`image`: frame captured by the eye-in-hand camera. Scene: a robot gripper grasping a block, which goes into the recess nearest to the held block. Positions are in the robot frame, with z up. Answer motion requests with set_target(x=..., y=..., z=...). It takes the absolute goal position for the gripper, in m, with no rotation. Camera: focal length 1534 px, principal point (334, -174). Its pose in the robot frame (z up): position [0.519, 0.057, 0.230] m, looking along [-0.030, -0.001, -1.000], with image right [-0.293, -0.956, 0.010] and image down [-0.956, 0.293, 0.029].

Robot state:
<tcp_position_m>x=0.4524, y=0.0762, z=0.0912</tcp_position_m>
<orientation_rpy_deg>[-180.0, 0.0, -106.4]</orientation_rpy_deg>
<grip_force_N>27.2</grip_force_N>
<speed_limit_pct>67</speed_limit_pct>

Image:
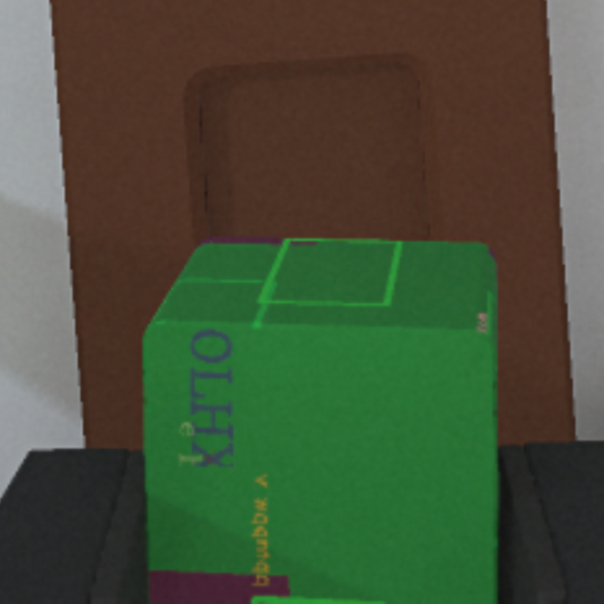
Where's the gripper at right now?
x=0.4524, y=0.0762, z=0.0912

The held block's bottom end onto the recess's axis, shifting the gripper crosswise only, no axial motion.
set_target(x=0.4564, y=0.0780, z=0.0912)

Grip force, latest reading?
27.2 N
